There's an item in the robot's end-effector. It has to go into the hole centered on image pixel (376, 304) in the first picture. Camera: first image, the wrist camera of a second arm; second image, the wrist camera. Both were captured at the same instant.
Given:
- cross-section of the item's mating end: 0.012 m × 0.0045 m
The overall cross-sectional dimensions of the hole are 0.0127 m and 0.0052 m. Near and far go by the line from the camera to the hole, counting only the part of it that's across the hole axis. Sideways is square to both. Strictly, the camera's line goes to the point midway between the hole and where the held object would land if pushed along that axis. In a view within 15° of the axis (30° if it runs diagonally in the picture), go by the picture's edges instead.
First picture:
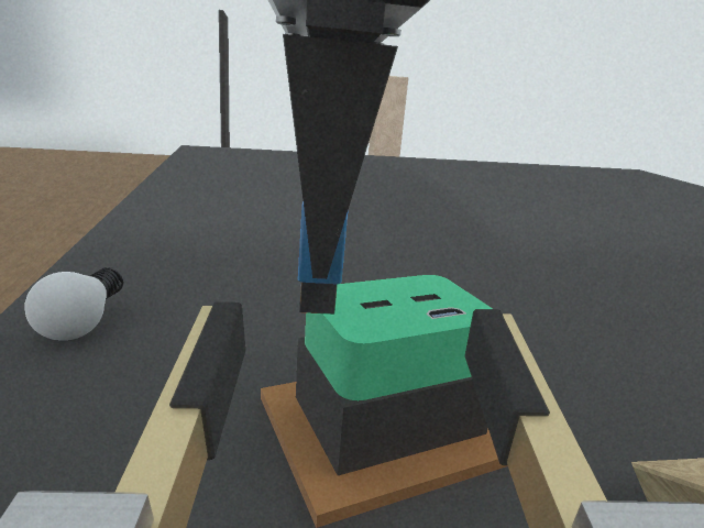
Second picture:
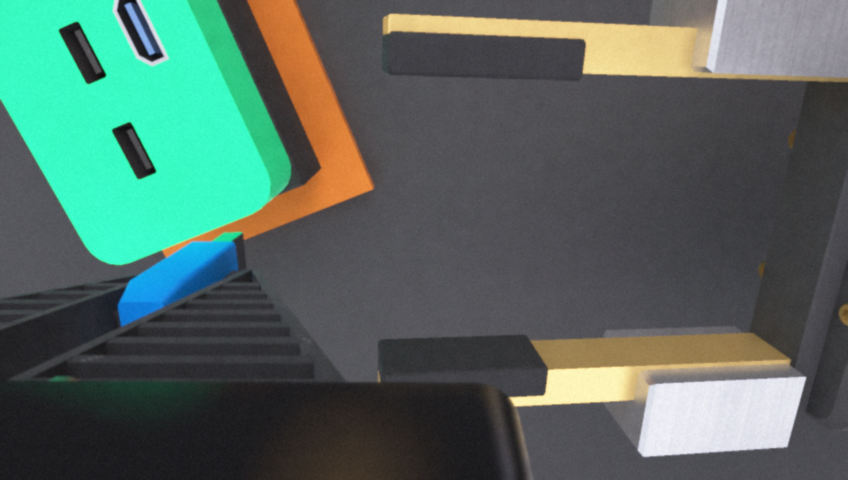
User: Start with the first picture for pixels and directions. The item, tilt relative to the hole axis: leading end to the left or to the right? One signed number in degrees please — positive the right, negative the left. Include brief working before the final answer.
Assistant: Leading end at (317, 311)
10 mm back along its center line: (319, 283)
If it were straight, that would be at (318, 284)
The difference has a component of 0.3 px to the right
At about 2.99 px/mm, that's 0.3 / 2.99 = 0.1 mm
Its back end leans asin(0.1 / 10) = 1° that way, so its leading end points to the left
Answer: -1
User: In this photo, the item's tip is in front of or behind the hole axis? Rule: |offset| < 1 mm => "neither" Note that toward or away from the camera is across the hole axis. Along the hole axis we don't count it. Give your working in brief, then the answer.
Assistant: The first picture: leading end at (317, 311), hole at (376, 304)
The second picture: leading end at (236, 257), hole at (134, 151)
Let g be the gap along the axis, d the offset away from the first picture's camera, and s the offset to the right in the first picture
s ≈ -21.4 mm
In the first picture it looks -4.5 mm out along the axis: 0.9 g + 0.43 d + 0.03 s = -4.5
In the second picture it looks -12.0 mm out along the axis: 0.45 g + 0.85 d - 0.29 s = -12.0
Solving: g = 8.0 mm, d = -25.6 mm
Answer: In front
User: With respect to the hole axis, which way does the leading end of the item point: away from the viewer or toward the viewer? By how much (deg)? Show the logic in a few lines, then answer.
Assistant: If it were straight, the item would be seen about 63° from end-on
It's seen about 65° from end-on
Its back end leans 65 - 63 = 2° away from the viewer, so its leading end points toward the viewer
Answer: Toward, 2 degrees
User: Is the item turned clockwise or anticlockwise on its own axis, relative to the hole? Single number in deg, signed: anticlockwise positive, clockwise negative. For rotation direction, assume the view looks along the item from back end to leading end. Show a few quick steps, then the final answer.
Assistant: Across its leading end, its midline runs from (299, 310) to (334, 312)
Matched to the hole, that would run from (300, 312) to (333, 309)
So it's rolled about 21° clockwise
Answer: -21
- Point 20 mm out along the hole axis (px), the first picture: (381, 257)
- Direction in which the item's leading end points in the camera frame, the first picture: [-0.09, 0.94, 0.32]
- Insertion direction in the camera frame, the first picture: [-0.08, 0.93, 0.36]
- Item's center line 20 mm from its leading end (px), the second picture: (201, 286)
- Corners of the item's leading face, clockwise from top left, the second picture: (223, 232), (243, 231), (248, 281), (229, 282)
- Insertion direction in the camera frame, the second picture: [-0.01, -0.27, 0.96]
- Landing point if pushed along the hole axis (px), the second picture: (245, 247)
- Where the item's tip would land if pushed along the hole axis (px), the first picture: (316, 331)
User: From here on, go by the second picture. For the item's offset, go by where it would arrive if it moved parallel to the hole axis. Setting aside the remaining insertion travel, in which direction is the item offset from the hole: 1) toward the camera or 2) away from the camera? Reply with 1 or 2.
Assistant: 1
